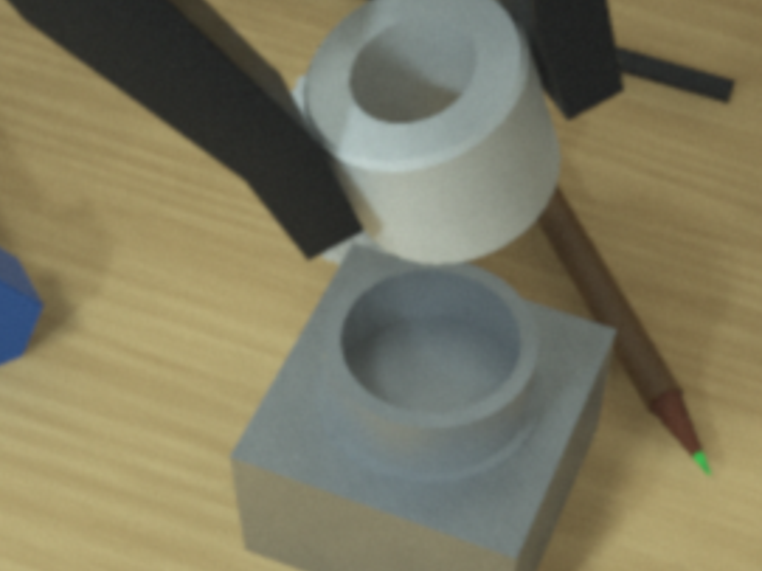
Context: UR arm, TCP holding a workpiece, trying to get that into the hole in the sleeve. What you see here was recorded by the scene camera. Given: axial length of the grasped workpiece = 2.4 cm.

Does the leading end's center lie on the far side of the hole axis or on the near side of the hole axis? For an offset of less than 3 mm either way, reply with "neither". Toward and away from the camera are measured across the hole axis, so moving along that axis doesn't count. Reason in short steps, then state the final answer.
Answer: Leading end at (455, 172), hole at (431, 339)
Gap along the axis ≈ 54.1 mm
Pushed straight in, it lands at (446, 380)
Its miss has a component of 40.8 px to the near side
Scale that way ≈ 4.29 px/mm
Offset = 40.8 / 4.29 = 9.5 mm
Final answer: near side

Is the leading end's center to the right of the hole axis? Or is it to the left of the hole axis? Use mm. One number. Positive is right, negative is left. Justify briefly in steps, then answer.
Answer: Leading end at (455, 172), hole at (431, 339)
Gap along the axis ≈ 54.1 mm
Pushed straight in, it lands at (446, 380)
Its miss has a component of 16.4 px right
Scale that way ≈ 5.37 px/mm
Offset = 16.4 / 5.37 = 3.1 mm
Final answer: 3.1

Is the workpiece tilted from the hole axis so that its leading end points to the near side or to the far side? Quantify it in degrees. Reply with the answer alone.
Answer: far side, 7°

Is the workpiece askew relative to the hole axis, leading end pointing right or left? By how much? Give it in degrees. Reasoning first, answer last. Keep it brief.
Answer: Leading end at (455, 172)
20 mm back along its center line: (420, 88)
If it were straight, that would be at (459, 73)
The difference has a component of 38.6 px left
At about 6.96 px/mm, that's 38.6 / 6.96 = 5.5 mm
Its back end leans asin(5.5 / 20) = 16° that way, so its leading end points right
Final answer: right, 16°

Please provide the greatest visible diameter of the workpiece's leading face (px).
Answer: 214 px

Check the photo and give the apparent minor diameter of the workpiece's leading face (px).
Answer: 168 px

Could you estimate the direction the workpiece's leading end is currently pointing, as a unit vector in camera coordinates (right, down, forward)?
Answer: [0.22, 0.40, 0.89]

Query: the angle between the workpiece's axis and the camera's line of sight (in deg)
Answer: 40°

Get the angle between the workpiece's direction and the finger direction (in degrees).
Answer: 15°

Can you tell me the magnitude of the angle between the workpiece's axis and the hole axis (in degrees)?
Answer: 18°
